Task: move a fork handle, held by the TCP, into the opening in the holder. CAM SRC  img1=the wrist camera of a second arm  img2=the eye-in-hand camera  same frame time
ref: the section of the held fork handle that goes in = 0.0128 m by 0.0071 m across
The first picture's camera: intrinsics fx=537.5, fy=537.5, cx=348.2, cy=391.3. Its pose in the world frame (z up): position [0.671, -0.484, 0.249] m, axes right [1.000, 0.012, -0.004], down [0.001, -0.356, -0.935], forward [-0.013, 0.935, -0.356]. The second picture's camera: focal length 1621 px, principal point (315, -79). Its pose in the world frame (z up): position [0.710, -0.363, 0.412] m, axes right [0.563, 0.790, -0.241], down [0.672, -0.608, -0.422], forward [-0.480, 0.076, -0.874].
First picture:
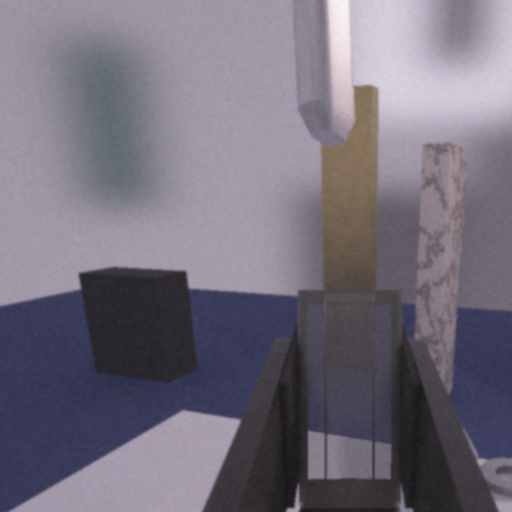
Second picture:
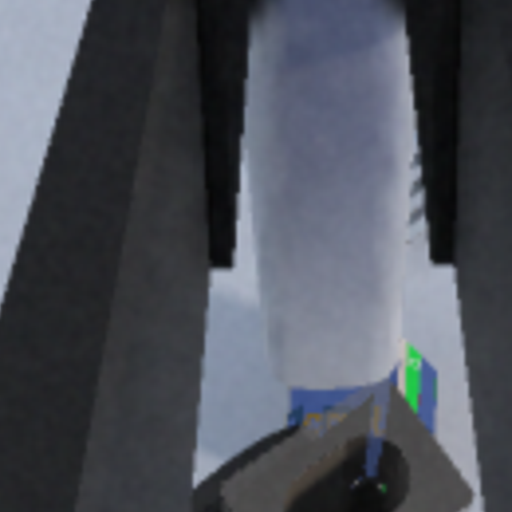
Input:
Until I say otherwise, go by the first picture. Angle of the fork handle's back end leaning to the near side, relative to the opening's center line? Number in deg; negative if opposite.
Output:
0
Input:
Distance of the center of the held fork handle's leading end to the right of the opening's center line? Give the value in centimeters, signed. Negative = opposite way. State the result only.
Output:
-0.39
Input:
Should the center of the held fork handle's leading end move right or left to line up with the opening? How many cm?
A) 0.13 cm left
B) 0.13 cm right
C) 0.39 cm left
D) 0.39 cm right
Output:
D
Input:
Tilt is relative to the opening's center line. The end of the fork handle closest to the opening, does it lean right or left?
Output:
It leans right.
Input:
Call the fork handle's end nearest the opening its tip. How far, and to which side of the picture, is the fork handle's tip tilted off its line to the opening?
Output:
3° to the right
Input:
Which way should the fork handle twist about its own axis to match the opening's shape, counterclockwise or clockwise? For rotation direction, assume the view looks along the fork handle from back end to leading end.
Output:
Counterclockwise
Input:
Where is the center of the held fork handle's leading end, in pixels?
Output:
(328, 138)
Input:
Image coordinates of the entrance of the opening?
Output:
(349, 298)
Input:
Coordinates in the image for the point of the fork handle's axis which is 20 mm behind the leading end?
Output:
(322, 24)
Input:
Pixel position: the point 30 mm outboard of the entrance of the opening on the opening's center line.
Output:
(349, 131)
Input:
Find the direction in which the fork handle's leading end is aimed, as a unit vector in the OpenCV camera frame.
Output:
[0.05, 1.00, 0.05]
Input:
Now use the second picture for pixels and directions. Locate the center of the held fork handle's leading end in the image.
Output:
(332, 367)
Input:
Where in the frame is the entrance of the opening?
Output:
(347, 492)
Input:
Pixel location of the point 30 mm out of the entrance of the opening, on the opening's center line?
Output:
(357, 395)
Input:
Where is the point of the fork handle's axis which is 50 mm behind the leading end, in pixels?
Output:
(328, 86)
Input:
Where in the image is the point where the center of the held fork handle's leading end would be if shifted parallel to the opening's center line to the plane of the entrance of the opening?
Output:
(326, 463)
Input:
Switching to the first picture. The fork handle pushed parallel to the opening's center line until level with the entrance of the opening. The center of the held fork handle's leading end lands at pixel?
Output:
(328, 298)
